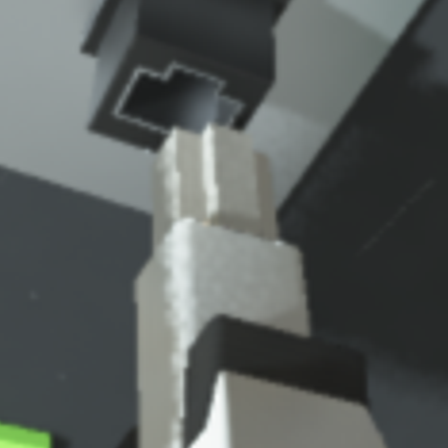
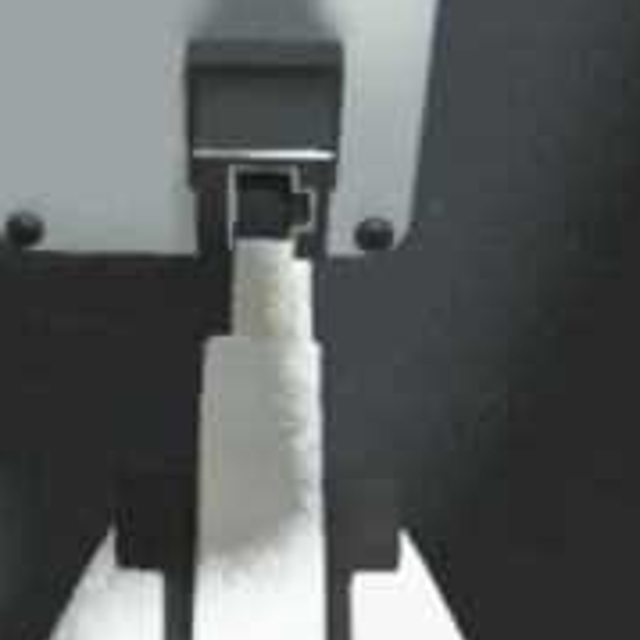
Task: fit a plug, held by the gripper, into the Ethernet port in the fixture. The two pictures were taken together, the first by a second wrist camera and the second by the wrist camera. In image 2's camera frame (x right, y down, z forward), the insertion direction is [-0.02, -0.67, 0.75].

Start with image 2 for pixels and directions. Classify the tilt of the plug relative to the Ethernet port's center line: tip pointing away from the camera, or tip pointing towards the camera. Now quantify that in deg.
Towards, 5°

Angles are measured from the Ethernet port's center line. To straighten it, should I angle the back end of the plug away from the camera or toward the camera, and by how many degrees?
Toward the camera, 5 degrees

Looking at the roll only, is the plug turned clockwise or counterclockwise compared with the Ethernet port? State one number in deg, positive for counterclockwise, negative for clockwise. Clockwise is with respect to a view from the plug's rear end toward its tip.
-2

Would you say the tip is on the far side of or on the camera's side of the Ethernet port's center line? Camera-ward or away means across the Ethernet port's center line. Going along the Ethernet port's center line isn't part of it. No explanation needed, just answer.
Far side

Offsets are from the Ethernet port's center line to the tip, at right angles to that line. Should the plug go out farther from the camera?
No

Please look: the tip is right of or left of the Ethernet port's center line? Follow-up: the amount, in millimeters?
Right, 0.1 mm
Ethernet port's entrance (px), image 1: (177, 109)
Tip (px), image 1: (209, 158)
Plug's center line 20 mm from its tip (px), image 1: (219, 302)
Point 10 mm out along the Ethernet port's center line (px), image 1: (173, 170)
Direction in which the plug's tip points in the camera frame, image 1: [-0.09, -0.70, 0.71]
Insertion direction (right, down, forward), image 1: [-0.01, -0.67, 0.74]
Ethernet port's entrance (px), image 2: (262, 209)
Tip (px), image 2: (261, 271)
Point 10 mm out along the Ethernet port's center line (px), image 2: (261, 266)
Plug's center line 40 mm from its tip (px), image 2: (257, 576)
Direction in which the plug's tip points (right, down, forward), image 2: [-0.01, -0.73, 0.68]
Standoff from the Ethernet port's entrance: 6.4 mm
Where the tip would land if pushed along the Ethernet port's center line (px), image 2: (262, 235)
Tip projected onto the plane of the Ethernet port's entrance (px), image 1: (211, 119)
